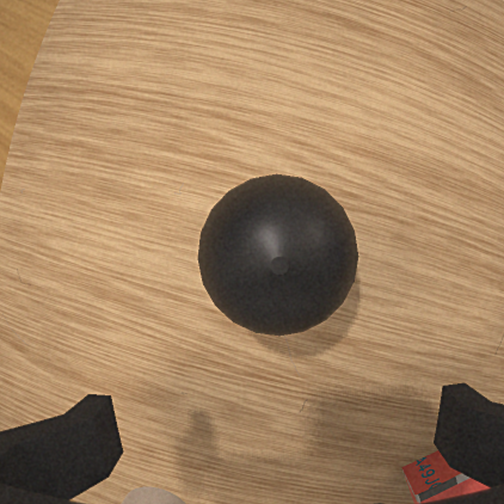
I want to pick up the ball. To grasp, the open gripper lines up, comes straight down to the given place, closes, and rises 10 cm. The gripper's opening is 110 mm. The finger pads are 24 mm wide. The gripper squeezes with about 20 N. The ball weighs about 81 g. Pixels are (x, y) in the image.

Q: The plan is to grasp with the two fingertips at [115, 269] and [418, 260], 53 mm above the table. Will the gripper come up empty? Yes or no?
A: Yes
